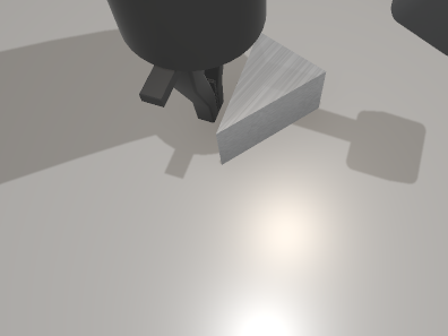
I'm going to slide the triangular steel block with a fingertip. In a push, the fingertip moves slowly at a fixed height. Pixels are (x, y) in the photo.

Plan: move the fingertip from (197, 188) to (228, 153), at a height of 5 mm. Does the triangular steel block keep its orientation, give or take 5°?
Yes
